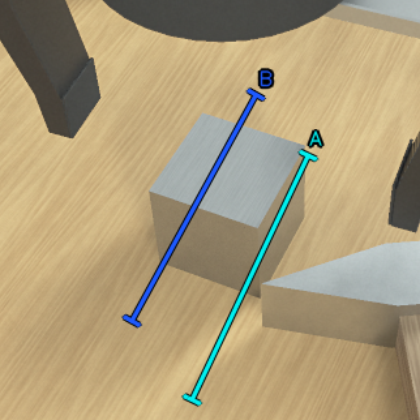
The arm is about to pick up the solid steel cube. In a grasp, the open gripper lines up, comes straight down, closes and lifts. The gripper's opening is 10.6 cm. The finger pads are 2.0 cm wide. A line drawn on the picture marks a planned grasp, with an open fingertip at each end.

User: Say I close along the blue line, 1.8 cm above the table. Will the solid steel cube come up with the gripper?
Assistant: Yes
